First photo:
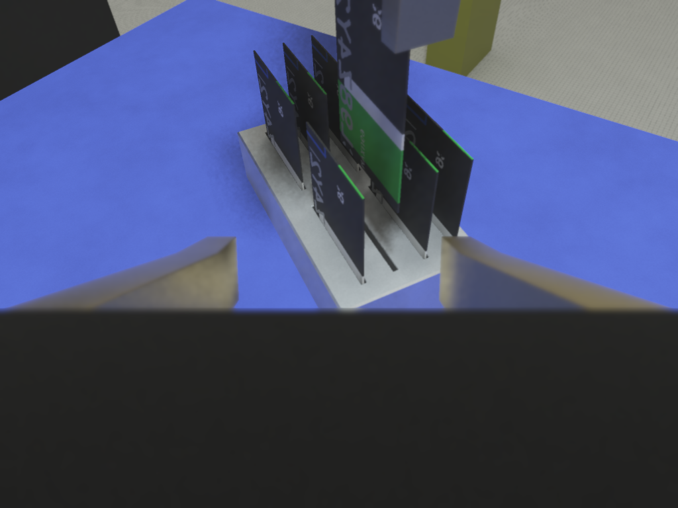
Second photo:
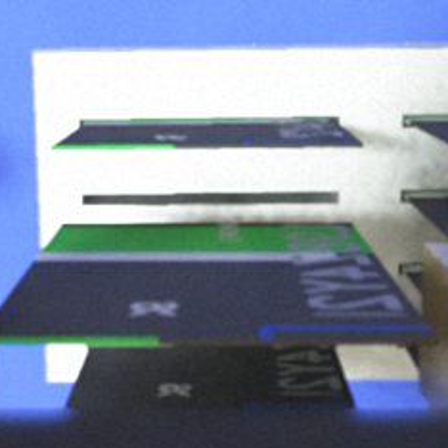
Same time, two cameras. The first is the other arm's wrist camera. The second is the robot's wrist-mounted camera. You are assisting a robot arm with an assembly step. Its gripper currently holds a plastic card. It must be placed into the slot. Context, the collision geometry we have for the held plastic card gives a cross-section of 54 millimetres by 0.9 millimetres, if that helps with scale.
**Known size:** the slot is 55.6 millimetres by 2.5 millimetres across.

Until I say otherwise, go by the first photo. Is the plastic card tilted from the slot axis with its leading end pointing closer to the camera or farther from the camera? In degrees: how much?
closer, 1°
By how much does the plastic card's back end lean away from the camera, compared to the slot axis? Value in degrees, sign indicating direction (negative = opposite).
1
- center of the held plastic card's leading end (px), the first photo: (367, 174)
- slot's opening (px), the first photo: (367, 230)
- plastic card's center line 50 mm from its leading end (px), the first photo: (368, 67)
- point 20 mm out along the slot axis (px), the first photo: (367, 200)
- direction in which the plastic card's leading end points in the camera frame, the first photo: [0.04, 0.65, 0.76]
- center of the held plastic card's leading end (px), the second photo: (206, 223)
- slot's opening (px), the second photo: (209, 198)
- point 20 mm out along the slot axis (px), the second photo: (208, 212)
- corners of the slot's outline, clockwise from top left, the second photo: (81, 194), (338, 191), (337, 202), (82, 205)
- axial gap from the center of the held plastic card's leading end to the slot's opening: 36 mm
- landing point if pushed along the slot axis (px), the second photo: (208, 196)
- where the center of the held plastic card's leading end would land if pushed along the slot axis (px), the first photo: (367, 231)
